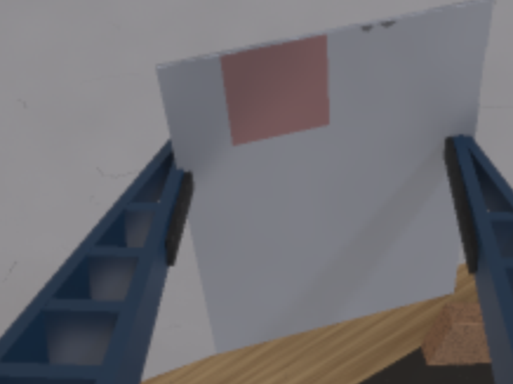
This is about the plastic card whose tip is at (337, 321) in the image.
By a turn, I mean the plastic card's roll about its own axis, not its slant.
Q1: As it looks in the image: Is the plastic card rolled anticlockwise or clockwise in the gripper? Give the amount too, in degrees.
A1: 16° anticlockwise

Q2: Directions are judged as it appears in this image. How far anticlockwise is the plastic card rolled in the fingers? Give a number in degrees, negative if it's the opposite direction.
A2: 16
